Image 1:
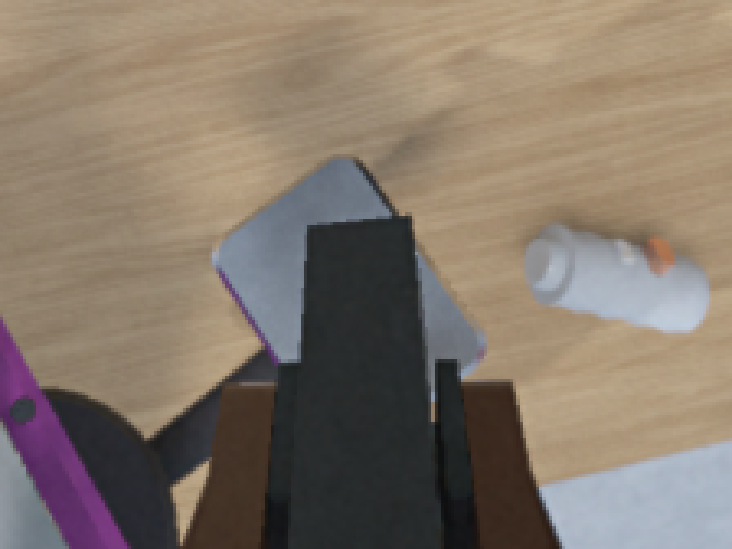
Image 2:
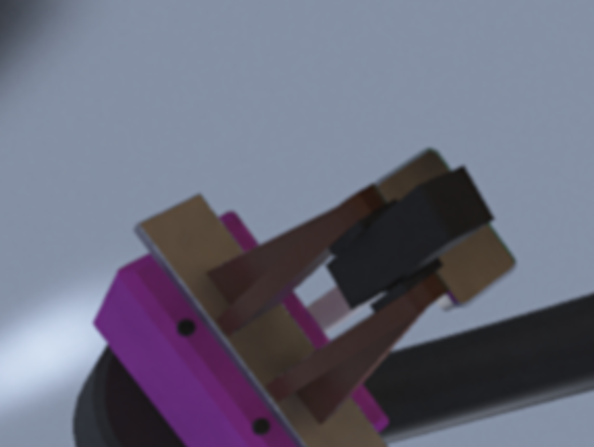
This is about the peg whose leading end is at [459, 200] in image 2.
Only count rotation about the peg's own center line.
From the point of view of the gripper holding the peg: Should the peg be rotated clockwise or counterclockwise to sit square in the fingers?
Clockwise
